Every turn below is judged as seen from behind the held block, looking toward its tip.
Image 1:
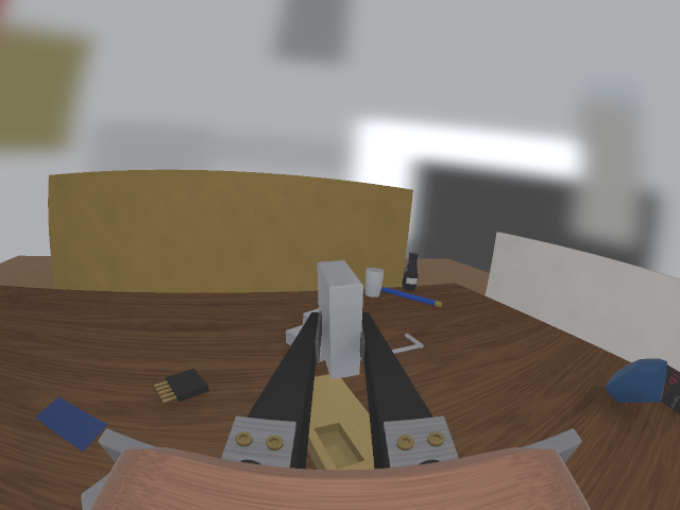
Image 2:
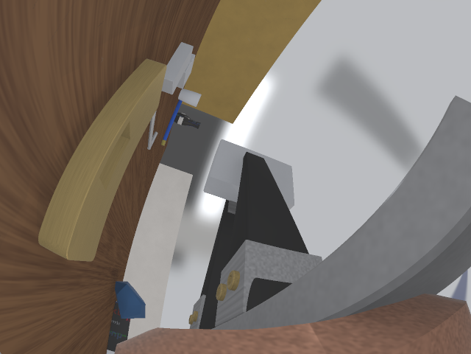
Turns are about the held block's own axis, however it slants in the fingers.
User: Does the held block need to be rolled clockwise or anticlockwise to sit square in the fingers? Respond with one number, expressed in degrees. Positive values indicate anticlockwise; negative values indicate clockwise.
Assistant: -13
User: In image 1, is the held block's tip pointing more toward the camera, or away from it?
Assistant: Away
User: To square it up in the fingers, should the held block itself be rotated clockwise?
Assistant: Yes
